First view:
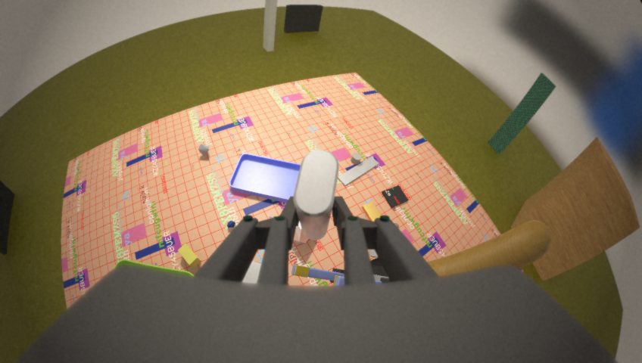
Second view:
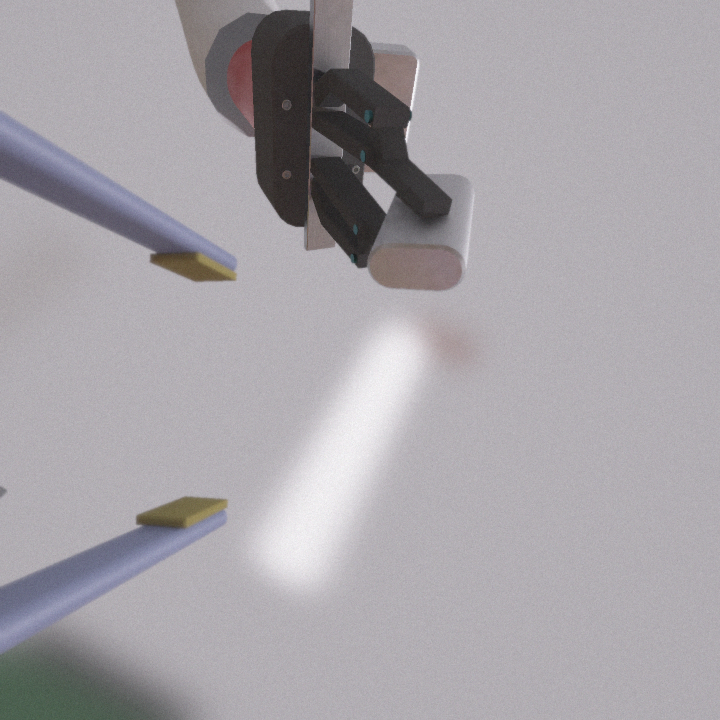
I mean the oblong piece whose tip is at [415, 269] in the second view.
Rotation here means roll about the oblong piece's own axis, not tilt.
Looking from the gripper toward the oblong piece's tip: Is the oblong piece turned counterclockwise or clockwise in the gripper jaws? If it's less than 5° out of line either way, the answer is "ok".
clockwise

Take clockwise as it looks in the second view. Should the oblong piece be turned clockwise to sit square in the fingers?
yes
